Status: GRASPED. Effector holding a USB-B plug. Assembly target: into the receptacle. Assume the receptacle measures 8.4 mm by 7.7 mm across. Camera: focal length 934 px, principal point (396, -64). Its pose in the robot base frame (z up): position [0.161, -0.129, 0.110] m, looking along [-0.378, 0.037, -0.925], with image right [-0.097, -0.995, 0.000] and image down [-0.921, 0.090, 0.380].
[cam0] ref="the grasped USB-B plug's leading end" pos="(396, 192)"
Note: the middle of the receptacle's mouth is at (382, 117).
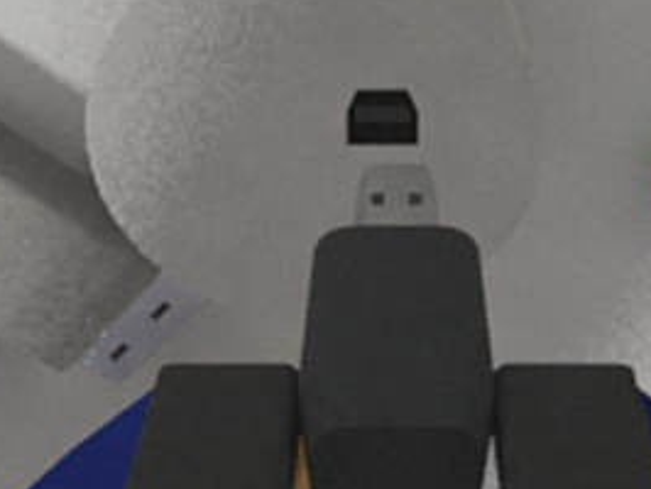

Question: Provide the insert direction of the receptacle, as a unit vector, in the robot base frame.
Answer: [0.00, 0.00, -1.00]

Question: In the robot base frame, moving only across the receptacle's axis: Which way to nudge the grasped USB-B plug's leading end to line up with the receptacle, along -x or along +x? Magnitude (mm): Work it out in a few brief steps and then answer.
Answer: Move right ≈ -1.6 mm, along [-0.11, -0.99, 0.00]
Move to the far side ≈ 1.9 mm, along [-0.99, 0.11, 0.00]
x: -1.6 × -0.11 + 1.9 × -0.99 = -1.7 mm
Answer: -x, 1.7 mm

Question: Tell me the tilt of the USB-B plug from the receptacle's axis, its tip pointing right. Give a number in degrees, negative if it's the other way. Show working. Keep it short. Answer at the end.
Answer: Tip at (396, 192)
30 mm back along its center line: (396, 464)
If it were straight, that would be at (396, 463)
The difference has a component of 0.3 px left
At about 14.26 px/mm, that's 0.3 / 14.26 = 0.0 mm
Its back end leans asin(0.0 / 30) = 0° that way
Answer: 0

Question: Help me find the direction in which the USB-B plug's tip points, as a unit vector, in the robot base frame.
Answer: [0.00, 0.00, -1.00]
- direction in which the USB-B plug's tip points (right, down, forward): [0.00, -0.38, 0.92]
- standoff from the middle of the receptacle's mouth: 16.3 mm
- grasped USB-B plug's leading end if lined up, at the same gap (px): (379, 208)
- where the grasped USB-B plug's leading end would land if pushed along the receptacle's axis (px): (396, 103)
